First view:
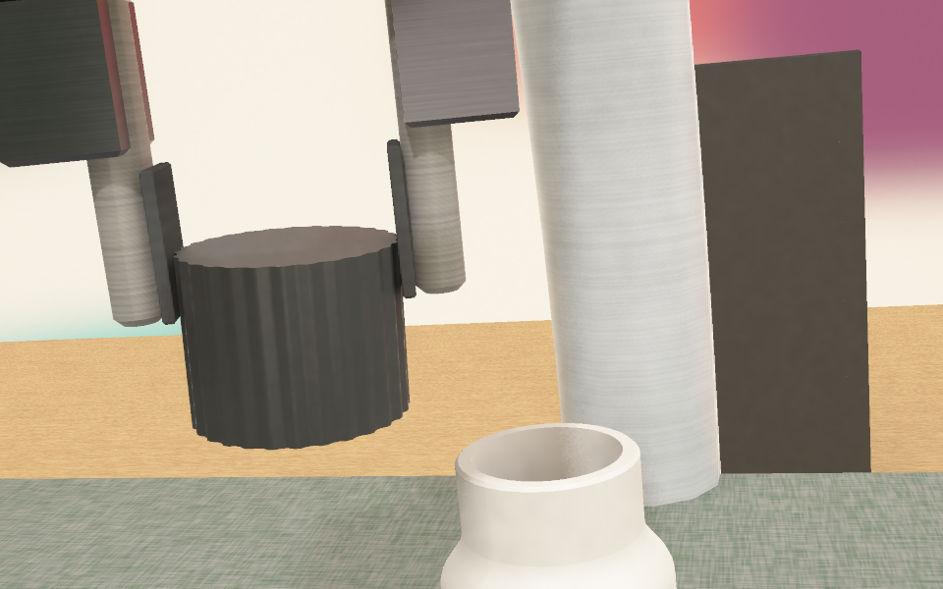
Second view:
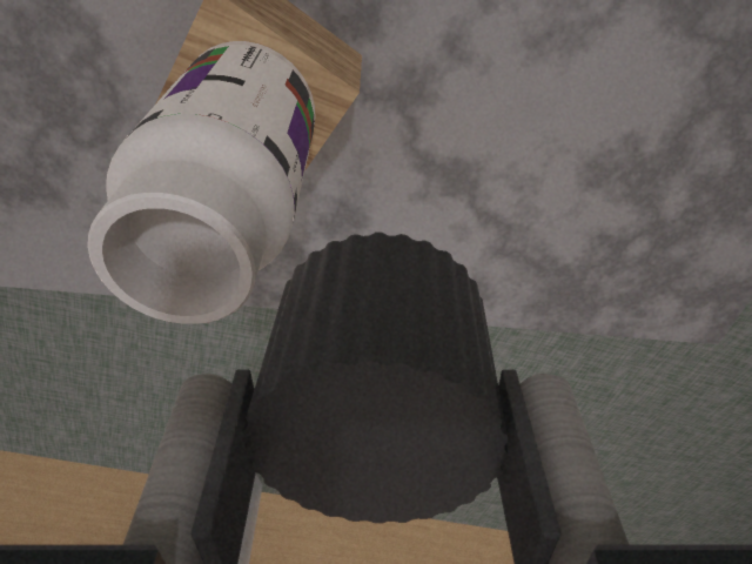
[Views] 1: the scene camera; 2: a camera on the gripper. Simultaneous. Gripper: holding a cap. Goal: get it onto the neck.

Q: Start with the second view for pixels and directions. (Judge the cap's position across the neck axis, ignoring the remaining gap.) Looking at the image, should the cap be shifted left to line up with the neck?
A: Yes
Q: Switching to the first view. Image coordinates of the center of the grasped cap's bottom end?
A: (302,410)
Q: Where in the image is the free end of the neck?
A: (546,452)
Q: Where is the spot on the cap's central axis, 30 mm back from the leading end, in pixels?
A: (288,250)
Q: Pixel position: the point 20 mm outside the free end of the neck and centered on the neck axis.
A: (537,348)
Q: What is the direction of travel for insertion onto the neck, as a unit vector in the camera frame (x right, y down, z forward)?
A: [0.09, 0.98, 0.20]
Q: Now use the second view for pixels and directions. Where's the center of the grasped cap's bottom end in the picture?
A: (381,318)
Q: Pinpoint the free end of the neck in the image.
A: (172,266)
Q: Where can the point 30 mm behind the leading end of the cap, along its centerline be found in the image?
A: (374,448)
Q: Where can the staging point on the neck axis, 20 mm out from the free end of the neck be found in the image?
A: (139,332)
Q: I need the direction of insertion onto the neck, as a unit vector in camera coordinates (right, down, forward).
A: [0.00, -0.63, 0.78]
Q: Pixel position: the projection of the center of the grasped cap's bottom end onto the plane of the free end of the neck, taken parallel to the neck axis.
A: (381,278)
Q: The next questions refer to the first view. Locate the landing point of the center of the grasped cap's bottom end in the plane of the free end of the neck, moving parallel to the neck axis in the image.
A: (310,474)
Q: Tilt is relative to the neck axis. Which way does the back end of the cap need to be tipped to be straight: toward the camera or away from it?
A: The back end needs to be tipped away from the camera.
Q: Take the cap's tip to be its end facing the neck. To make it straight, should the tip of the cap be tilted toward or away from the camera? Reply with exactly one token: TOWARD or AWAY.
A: TOWARD
